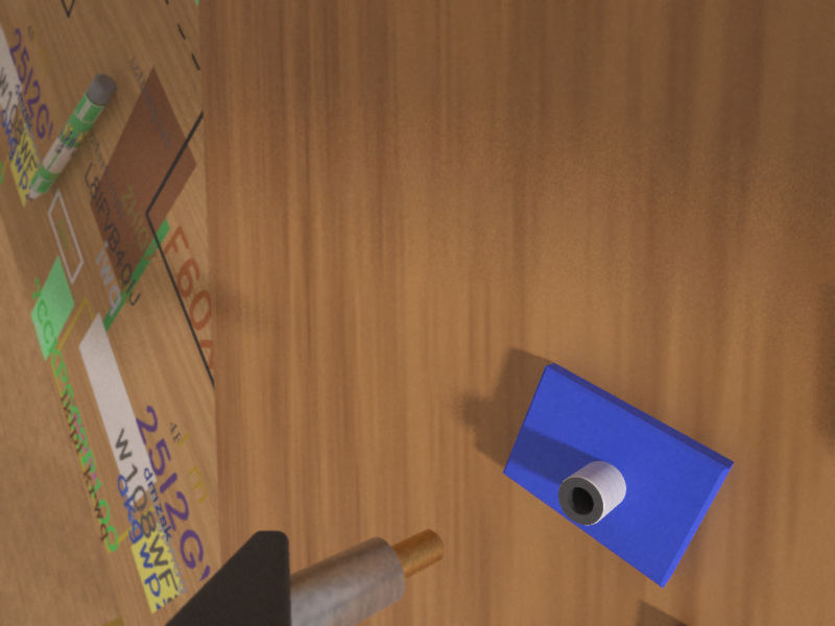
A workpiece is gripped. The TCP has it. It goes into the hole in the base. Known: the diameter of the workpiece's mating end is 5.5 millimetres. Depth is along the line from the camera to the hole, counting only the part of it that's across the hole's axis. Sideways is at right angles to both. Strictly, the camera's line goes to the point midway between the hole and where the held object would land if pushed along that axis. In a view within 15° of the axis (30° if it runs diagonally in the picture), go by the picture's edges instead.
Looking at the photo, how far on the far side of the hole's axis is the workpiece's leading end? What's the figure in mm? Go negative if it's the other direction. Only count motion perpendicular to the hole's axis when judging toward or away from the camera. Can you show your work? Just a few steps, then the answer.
Tip at (436, 543), hole at (580, 501)
Gap along the axis ≈ 35.6 mm
Pushed straight in, it lands at (536, 482)
Its miss has a component of 25.5 px away from the camera
Scale that way ≈ 3.92 px/mm
Offset = 25.5 / 3.92 = 6.5 mm
Answer: 6.5

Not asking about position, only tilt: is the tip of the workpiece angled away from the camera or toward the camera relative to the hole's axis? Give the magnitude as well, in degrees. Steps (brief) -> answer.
If it were straight, the workpiece would be seen about 45° from end-on
It's seen about 56° from end-on
Its rear end leans 56 - 45 = 11° away from the camera, so its tip points toward the camera
Answer: Toward, 11°
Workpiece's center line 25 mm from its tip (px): (307, 607)
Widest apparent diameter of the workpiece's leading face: 24 px
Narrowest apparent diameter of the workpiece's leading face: 13 px
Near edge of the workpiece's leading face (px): (441, 539)
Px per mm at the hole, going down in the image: 5.2
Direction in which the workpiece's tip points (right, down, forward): [0.77, -0.12, 0.63]
